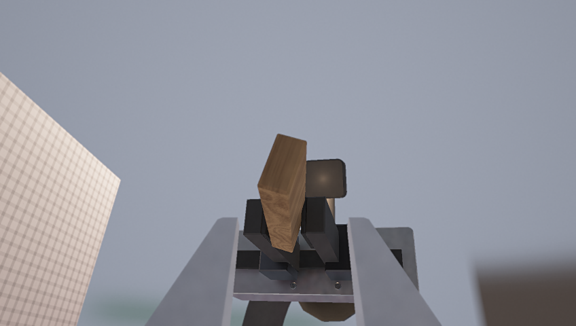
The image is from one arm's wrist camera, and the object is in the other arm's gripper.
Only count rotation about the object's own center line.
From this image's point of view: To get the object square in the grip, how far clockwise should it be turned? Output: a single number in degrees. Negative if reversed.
-15
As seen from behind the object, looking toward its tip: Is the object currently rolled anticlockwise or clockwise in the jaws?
anticlockwise
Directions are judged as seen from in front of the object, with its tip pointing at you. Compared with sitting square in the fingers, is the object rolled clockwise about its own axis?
yes
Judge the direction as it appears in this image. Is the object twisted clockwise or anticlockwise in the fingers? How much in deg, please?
15° clockwise
